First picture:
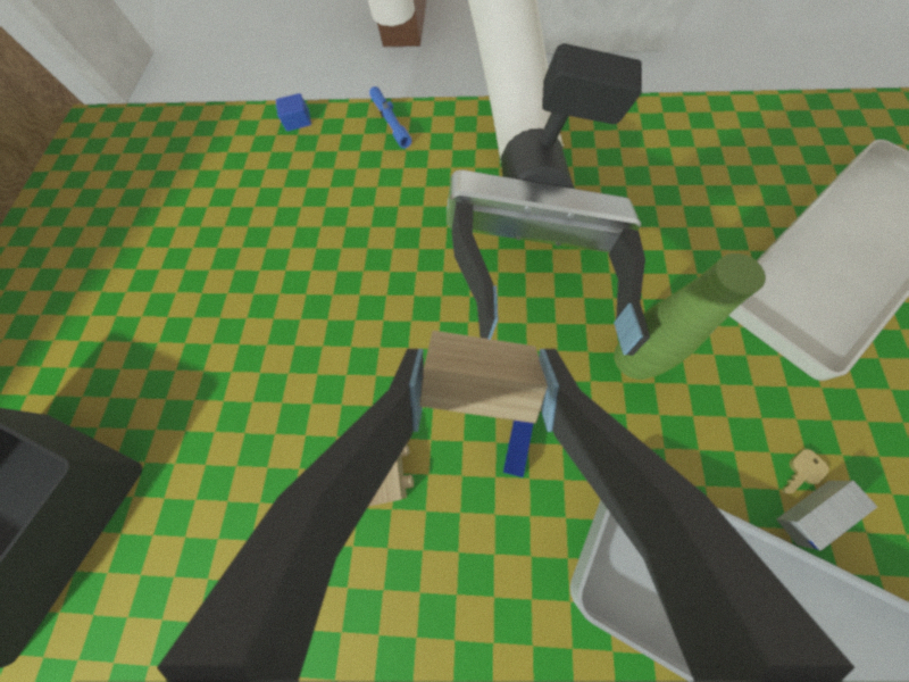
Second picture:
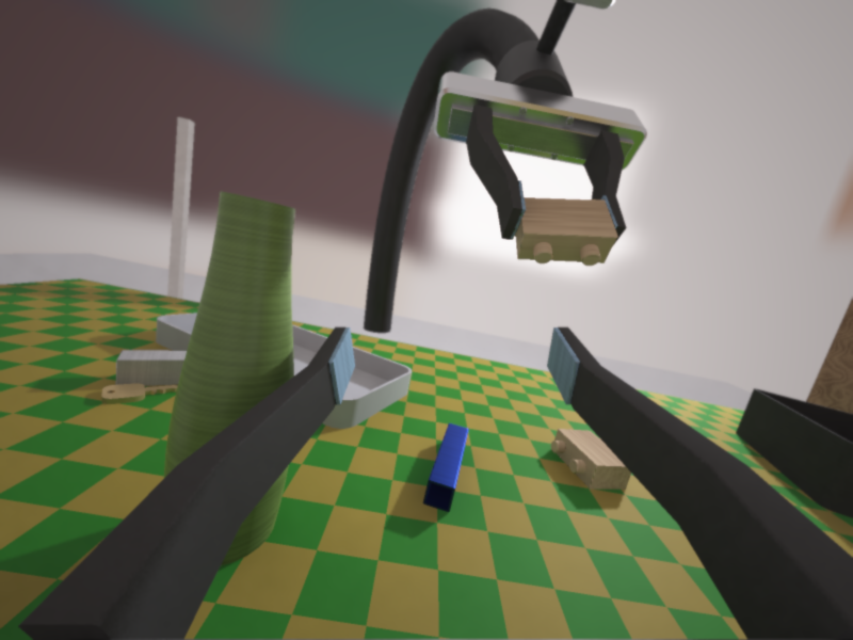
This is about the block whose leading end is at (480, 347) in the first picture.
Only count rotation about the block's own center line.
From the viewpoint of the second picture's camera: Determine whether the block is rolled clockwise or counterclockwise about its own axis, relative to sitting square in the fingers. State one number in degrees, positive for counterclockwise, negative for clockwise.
+9
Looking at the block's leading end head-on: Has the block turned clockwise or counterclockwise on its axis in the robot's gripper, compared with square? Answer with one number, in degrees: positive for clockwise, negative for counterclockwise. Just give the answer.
-9
